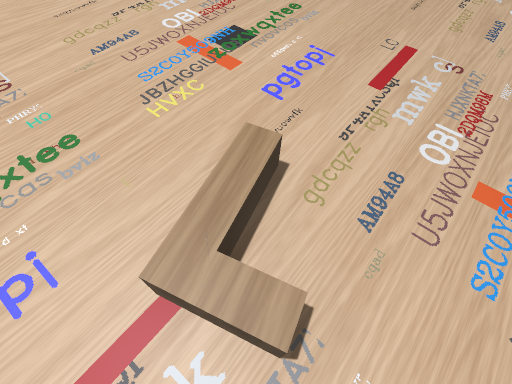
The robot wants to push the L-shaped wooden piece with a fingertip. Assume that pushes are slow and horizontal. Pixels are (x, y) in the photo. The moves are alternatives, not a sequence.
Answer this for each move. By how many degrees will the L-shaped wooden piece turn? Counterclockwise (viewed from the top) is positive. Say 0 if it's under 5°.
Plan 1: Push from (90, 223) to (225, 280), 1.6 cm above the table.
29
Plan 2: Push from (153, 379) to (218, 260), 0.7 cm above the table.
0
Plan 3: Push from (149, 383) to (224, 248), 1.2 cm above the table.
0
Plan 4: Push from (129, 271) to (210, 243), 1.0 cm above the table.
17
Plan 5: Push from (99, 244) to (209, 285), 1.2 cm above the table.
23
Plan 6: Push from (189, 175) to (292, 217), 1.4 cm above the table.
-47
